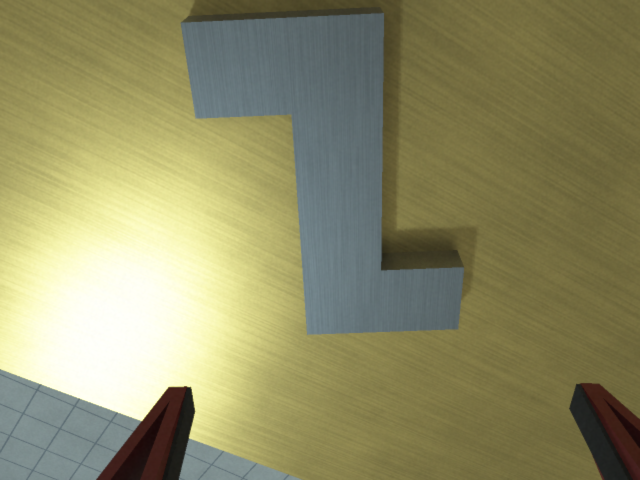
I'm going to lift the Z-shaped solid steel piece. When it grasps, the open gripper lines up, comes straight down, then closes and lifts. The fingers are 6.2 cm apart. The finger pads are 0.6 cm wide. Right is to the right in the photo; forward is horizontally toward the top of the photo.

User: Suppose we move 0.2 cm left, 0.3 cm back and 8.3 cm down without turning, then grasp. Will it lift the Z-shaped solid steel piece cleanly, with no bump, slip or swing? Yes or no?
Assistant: Yes

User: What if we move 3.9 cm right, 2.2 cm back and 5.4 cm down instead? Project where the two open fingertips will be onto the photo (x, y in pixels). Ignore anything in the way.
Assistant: (386, 309) and (621, 307)

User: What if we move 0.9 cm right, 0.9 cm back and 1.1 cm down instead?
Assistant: (259, 389) and (589, 387)

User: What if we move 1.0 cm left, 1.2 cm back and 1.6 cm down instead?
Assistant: (164, 382) and (475, 380)

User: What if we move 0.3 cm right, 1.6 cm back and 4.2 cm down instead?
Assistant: (244, 319) and (501, 317)
